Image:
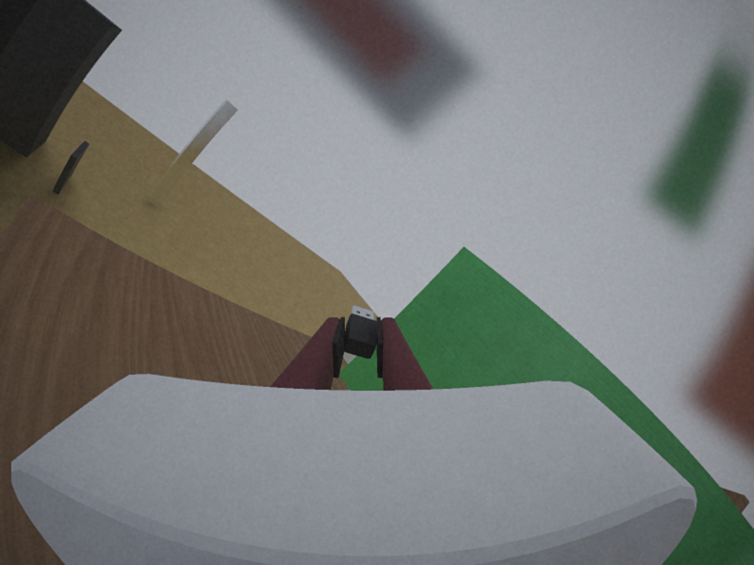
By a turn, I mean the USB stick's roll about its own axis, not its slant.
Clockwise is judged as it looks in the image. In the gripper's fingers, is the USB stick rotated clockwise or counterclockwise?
Clockwise
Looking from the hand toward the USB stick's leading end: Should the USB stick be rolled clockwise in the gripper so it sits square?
No
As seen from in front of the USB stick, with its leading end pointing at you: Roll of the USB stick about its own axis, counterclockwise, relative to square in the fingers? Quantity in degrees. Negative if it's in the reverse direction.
+20
